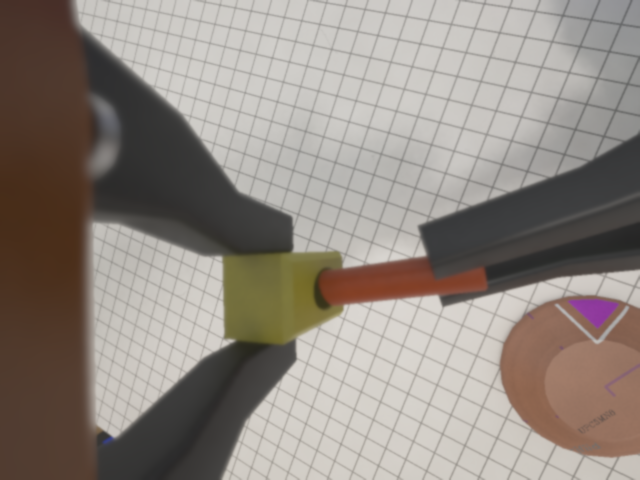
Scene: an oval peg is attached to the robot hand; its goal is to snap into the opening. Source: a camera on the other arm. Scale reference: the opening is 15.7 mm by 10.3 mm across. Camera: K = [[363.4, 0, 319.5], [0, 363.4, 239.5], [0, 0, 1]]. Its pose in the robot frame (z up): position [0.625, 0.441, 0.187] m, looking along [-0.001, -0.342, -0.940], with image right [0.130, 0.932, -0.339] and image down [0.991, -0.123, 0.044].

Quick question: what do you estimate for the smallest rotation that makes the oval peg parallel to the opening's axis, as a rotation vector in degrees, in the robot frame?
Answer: [1, 0, -8]
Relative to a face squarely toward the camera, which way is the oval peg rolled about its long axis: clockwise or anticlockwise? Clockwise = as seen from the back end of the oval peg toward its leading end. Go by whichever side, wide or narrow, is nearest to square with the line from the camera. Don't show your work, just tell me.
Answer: Clockwise
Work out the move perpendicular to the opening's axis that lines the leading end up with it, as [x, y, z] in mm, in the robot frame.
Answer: [-0.1, 0.0, 0.0]
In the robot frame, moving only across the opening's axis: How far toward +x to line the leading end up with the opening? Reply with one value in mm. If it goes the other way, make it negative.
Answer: -0.1
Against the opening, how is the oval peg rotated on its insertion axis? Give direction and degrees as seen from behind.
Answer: Clockwise 22°
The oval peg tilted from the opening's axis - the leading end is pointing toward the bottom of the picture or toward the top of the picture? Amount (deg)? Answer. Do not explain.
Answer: 8° down
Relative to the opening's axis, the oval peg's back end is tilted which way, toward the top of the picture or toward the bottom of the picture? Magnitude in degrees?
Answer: 8° up
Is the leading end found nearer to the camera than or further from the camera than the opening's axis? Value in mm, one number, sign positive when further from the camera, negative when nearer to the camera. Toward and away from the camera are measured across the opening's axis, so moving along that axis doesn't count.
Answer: 0.0
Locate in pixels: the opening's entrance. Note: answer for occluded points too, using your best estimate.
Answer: (326, 288)
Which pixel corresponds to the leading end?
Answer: (329, 288)
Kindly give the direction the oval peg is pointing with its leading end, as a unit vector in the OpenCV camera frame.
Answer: [-0.91, 0.17, 0.39]
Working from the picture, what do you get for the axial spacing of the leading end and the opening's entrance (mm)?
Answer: 0.7
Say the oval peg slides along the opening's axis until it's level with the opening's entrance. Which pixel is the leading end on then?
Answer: (326, 288)
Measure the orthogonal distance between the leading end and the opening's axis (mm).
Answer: 0.1
